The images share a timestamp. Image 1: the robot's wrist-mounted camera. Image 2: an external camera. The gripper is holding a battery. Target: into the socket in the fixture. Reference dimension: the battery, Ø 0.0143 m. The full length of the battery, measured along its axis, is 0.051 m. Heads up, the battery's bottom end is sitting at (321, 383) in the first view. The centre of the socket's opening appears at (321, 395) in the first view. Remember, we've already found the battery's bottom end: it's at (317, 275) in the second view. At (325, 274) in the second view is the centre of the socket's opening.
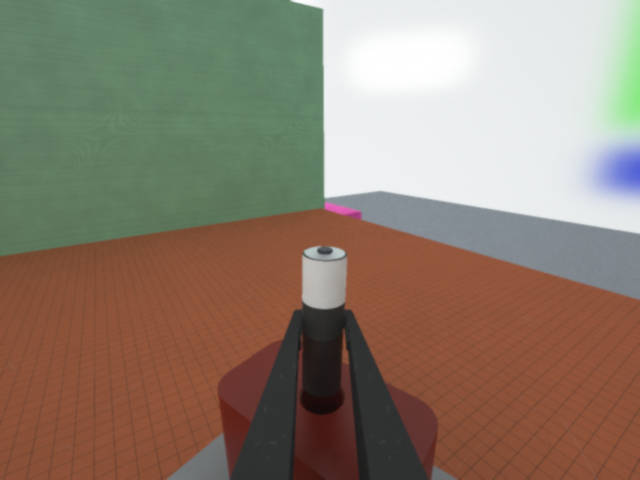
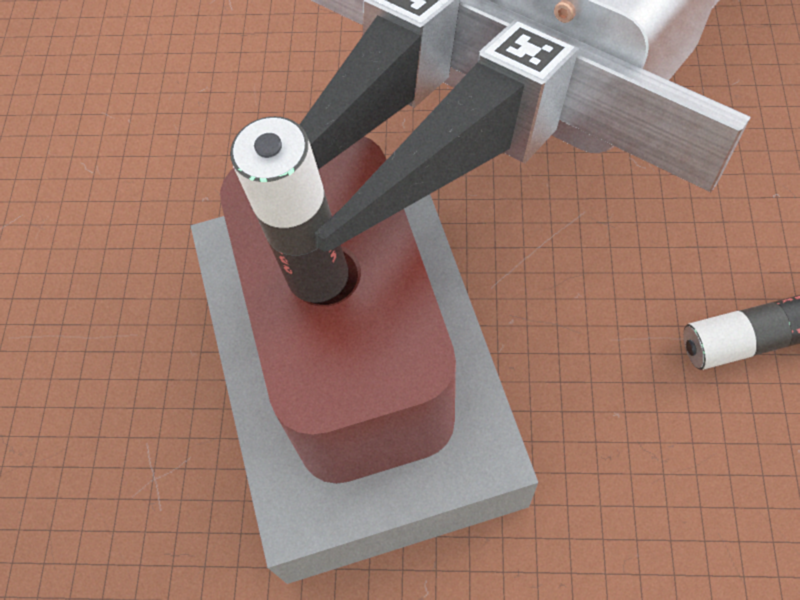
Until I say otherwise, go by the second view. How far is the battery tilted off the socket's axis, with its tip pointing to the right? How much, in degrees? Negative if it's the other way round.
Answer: 2
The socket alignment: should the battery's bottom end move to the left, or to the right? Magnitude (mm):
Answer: 2 mm right
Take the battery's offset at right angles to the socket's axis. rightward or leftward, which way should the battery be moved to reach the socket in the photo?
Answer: rightward
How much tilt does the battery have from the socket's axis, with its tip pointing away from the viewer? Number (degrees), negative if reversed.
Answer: -1
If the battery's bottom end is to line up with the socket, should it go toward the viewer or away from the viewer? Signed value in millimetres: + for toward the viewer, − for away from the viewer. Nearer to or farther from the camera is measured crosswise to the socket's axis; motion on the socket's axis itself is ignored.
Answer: -2
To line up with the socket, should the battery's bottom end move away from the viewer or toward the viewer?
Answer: away
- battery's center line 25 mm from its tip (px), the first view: (323, 322)
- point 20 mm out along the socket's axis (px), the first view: (321, 348)
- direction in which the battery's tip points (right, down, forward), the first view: [-0.02, 0.96, 0.28]
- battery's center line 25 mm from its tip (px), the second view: (296, 219)
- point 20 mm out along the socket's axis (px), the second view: (313, 231)
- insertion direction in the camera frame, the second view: [0.05, 0.43, 0.90]
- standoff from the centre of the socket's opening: 3 mm
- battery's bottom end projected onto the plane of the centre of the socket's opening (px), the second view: (319, 281)
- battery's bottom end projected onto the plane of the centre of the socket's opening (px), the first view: (321, 390)
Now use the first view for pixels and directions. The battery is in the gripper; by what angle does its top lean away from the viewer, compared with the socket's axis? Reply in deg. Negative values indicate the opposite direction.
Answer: 1
